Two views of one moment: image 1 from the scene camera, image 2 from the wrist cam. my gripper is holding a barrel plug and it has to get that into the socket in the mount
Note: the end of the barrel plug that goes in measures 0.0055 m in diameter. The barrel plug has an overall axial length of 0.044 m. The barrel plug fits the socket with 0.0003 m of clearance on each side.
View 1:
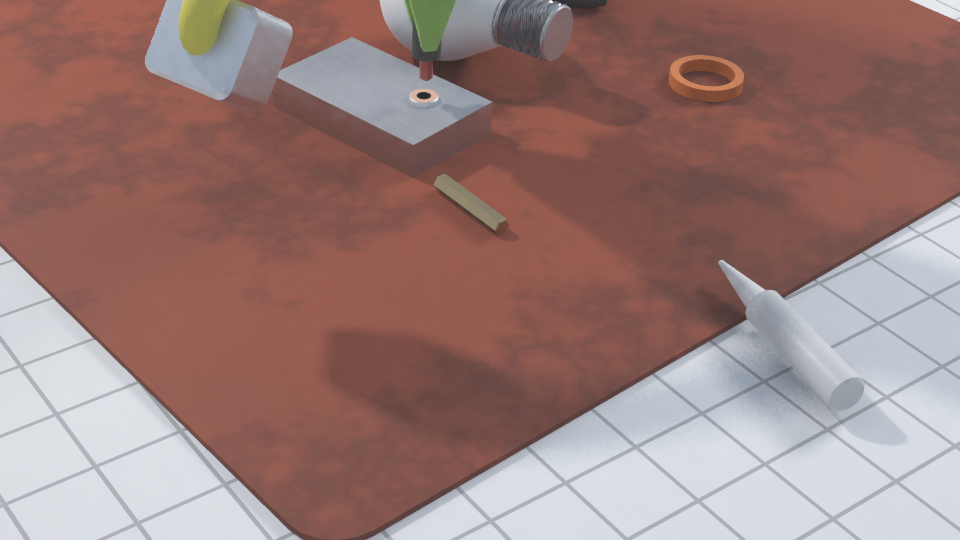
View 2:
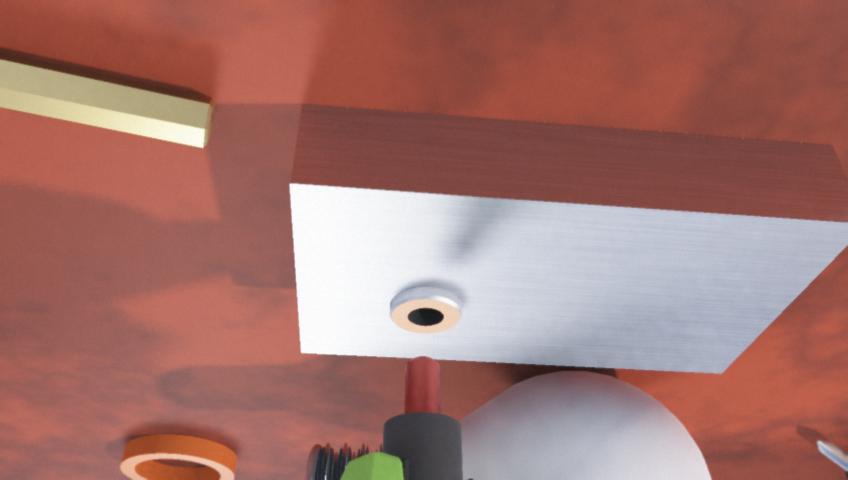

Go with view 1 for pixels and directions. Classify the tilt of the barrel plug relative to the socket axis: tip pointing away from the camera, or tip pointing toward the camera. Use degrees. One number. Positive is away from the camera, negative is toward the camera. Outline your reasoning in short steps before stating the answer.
If it were straight, the barrel plug would be seen about 61° from end-on
It's seen about 61° from end-on
Its rear end leans 61 - 61 = 0°
Answer: 0

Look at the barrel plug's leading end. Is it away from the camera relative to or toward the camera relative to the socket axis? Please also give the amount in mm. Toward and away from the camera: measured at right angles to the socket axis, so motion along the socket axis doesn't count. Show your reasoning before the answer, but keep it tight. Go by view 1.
View 1: tip at [425, 78], socket at [423, 95]
View 2: tip at [422, 361], socket at [425, 316]
Let g be the gap along the axis, d the offset away from view 1's camera, and s the offset to the right in view 1
s ≈ 0.7 mm
In view 1 it looks 7.0 mm out along the axis: 0.87 g + 0.49 d = 7.0
In view 2 it looks -0.5 mm across the axis (right is positive): 0.58 d - 0.81 s = -0.5
Solving: g = 8.0 mm, d = 0.1 mm
Answer: away, 0.1 mm
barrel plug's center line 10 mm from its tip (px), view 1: [426, 56]
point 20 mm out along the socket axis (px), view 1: [424, 52]
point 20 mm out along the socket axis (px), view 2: [425, 433]
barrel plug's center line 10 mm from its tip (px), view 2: [422, 421]
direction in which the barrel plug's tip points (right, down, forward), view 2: [0.00, -0.81, 0.59]
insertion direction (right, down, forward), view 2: [0.00, -0.81, 0.59]
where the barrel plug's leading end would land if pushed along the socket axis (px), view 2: [422, 318]
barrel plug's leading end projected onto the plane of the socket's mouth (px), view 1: [425, 95]

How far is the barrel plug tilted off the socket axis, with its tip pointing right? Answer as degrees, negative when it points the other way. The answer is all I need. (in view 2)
0
